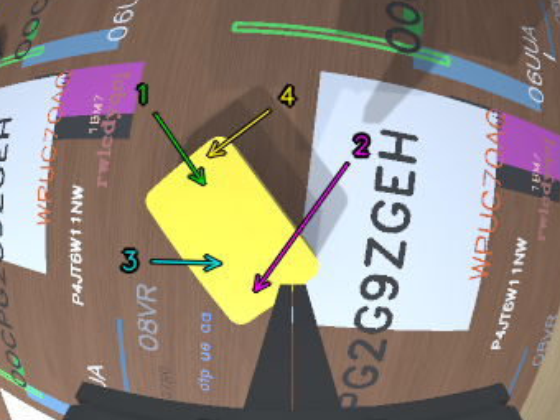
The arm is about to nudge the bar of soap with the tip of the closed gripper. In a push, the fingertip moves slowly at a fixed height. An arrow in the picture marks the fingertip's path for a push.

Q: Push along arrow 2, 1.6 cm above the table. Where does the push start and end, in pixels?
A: From (347, 163) to (255, 290)

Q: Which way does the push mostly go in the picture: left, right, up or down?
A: down

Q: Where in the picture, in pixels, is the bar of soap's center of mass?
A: (232, 230)

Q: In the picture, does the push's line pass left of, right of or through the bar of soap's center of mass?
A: Right of it

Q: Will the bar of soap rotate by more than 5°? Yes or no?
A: Yes
